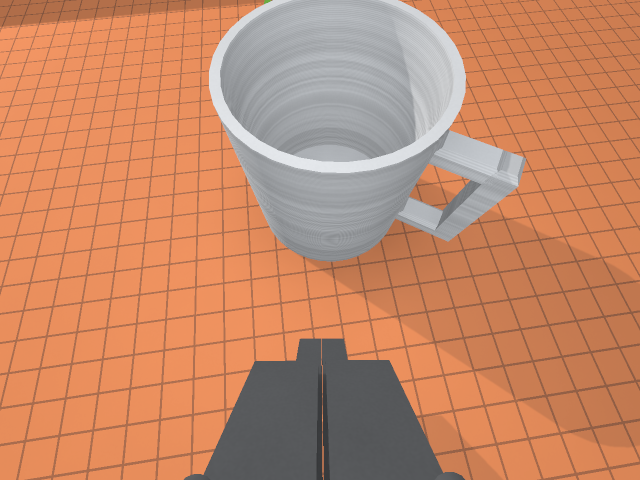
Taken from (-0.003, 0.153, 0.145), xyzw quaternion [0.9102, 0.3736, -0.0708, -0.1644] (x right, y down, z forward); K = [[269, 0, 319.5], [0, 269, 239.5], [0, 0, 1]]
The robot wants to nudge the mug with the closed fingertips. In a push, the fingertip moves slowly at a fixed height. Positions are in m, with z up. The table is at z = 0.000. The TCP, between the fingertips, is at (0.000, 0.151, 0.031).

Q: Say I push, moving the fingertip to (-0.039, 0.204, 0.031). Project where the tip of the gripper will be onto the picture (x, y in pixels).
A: (342, 205)

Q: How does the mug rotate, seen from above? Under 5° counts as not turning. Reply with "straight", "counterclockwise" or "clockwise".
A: straight

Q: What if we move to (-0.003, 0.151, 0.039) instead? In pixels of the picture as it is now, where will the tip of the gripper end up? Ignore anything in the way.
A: (315, 346)

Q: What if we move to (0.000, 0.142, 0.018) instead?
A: (307, 366)
